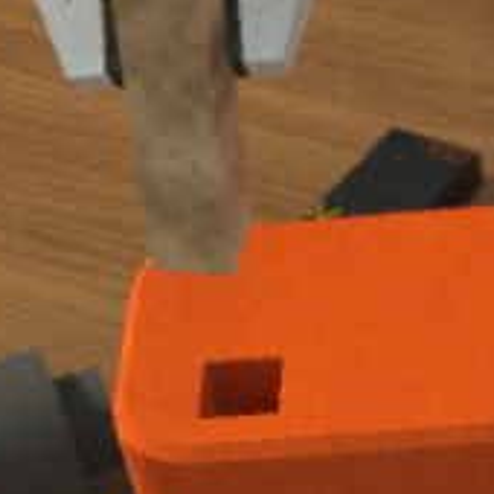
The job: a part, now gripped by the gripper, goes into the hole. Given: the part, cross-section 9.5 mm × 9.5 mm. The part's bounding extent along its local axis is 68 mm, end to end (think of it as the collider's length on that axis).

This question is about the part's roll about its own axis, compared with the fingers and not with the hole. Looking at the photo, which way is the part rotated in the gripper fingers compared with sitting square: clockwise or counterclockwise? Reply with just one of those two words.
clockwise
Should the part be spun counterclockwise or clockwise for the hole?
Counterclockwise
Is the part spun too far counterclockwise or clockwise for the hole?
Clockwise
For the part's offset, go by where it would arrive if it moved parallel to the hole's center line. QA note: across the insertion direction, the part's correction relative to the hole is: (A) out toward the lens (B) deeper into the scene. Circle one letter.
B
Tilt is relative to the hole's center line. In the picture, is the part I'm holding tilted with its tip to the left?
Yes
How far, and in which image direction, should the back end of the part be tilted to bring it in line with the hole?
5° to the left
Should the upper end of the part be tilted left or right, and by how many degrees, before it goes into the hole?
Left, 5 degrees
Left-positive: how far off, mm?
0.7 mm
